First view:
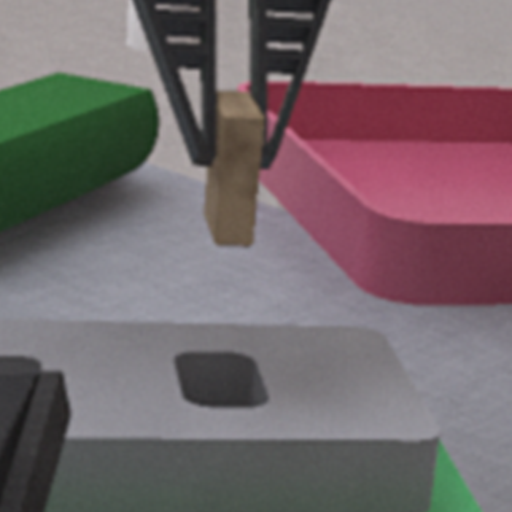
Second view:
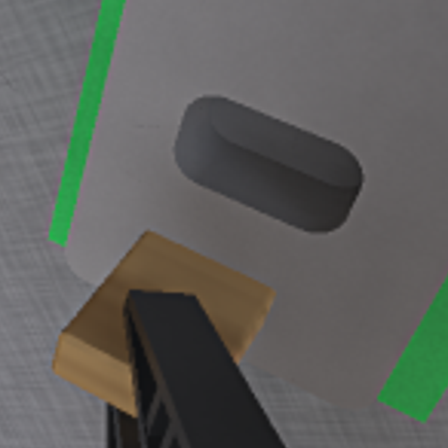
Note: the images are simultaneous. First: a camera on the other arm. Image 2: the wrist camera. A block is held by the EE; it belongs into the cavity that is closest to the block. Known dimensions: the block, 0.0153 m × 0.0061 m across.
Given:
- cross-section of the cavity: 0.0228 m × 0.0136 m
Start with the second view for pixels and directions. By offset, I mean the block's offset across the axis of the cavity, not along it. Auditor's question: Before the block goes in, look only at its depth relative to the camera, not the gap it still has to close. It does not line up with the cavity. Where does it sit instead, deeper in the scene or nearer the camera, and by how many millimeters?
Nearer the camera, 1 mm
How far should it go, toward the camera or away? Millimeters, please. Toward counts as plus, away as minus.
-1 mm
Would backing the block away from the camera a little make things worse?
No
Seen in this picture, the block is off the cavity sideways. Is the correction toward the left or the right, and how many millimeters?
Toward the left, 2 mm
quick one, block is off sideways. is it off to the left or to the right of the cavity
to the right
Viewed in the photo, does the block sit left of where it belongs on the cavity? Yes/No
No
